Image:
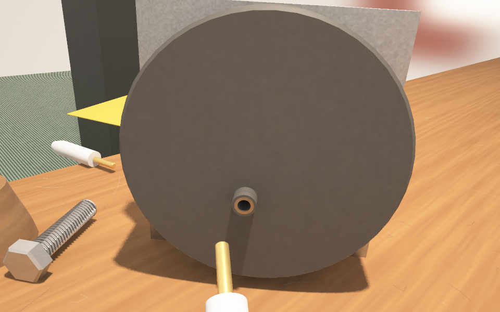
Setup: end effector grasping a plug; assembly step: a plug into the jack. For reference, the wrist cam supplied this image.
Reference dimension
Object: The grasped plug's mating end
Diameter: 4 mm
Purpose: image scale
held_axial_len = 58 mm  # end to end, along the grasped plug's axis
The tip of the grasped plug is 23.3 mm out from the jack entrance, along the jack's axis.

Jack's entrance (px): [244, 205]
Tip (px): [221, 244]
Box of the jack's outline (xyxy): [237, 200, 250, 211]
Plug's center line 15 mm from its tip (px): [225, 292]
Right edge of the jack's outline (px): [250, 207]
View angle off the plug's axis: 55°
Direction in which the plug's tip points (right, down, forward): [-0.12, -0.66, 0.74]
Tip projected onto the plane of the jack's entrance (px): [231, 202]
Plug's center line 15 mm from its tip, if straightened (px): [213, 280]
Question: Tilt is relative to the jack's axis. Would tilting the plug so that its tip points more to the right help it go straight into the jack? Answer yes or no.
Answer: yes
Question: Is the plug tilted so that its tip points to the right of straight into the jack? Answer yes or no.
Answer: no
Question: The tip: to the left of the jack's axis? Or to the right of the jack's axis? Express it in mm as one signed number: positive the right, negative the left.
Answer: -4.6
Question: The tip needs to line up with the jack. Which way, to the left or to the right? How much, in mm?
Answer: Right, 4.6 mm
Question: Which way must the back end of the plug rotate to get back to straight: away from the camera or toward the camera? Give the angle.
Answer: Toward the camera, 16°
